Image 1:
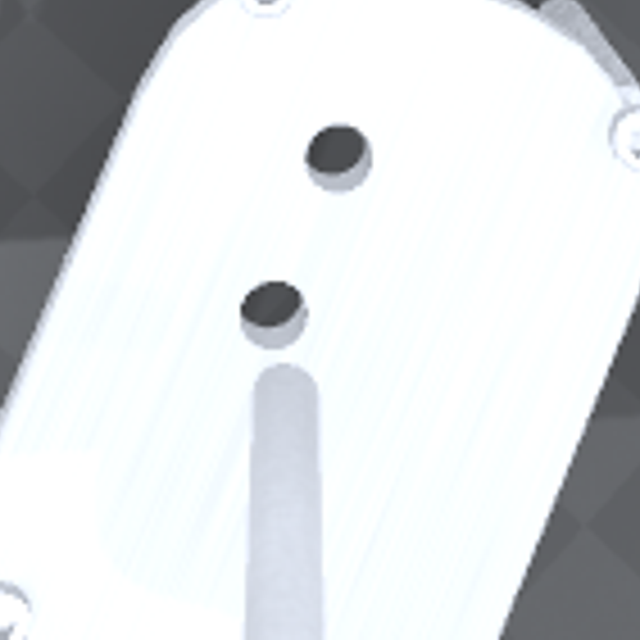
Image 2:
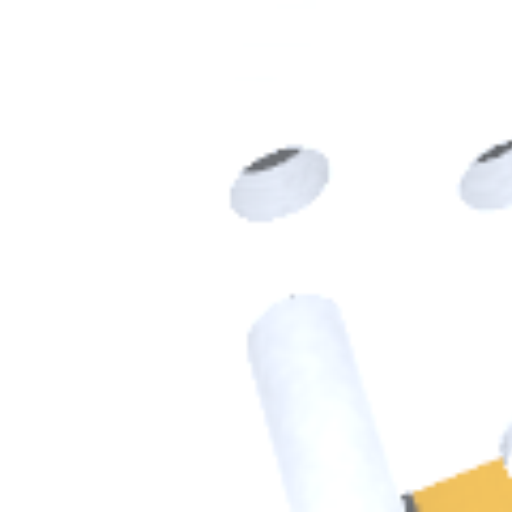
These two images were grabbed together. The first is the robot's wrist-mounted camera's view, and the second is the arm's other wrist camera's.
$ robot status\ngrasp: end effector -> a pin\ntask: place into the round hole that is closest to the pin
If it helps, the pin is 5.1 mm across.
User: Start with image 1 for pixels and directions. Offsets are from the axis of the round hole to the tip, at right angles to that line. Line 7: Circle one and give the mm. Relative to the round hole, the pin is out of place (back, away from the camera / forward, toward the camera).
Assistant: Back, away from the camera, 1 mm

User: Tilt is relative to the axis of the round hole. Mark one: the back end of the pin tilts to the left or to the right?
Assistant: left
